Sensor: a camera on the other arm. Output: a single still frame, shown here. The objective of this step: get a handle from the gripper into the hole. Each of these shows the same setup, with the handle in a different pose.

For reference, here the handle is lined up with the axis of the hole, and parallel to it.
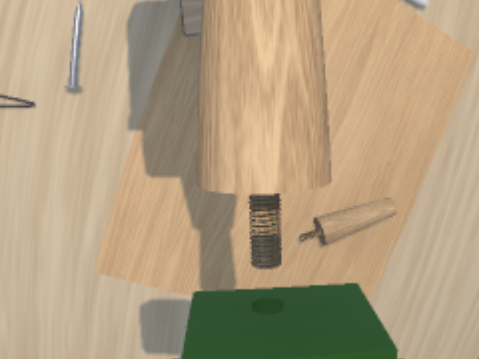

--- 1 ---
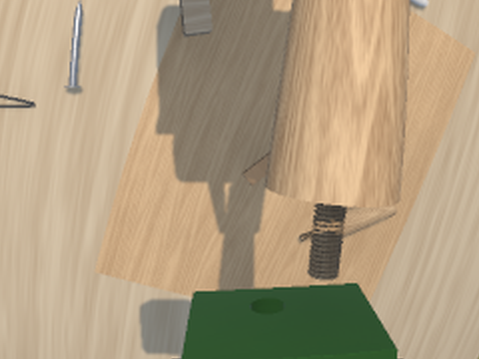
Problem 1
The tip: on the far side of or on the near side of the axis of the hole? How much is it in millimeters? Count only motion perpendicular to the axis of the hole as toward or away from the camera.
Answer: Near side, 2 mm
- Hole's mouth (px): (267, 305)
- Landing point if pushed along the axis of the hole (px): (322, 308)

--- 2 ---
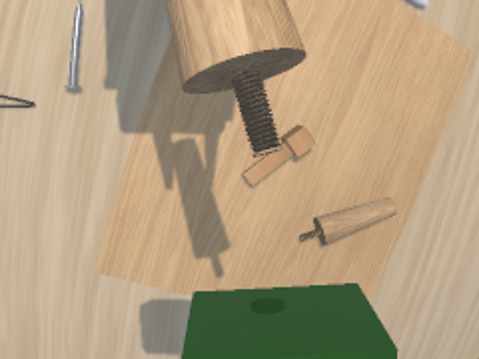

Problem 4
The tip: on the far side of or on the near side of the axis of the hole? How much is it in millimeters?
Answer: Far side, 4 mm
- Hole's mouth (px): (267, 305)
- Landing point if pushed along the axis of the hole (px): (271, 296)

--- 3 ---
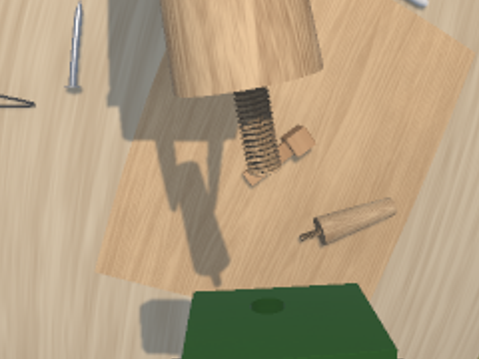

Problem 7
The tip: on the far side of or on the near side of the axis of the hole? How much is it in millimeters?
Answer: Near side, 4 mm
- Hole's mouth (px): (267, 305)
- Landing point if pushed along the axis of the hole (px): (268, 314)

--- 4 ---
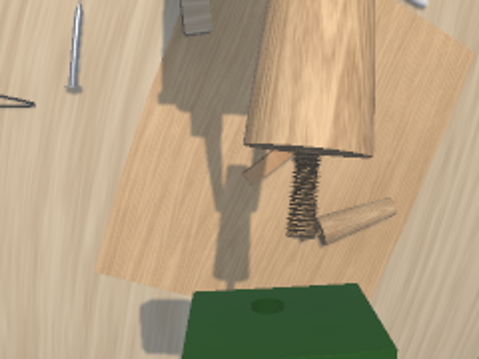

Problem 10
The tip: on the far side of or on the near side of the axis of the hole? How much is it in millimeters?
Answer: Far side, 1 mm
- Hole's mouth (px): (267, 305)
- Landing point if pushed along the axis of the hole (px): (300, 303)

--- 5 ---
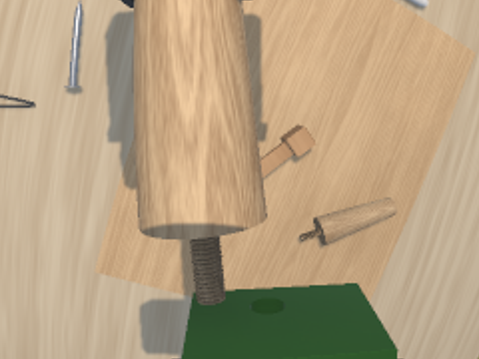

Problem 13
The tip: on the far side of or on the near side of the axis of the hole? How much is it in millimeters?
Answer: Far side, 2 mm
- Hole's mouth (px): (267, 305)
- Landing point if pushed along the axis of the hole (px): (211, 305)

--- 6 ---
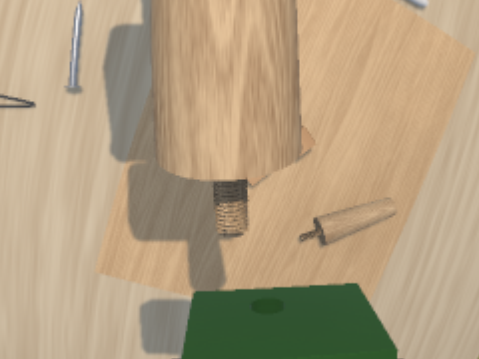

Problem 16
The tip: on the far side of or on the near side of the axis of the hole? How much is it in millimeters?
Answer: Near side, 1 mm
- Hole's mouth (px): (267, 305)
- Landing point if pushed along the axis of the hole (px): (237, 309)
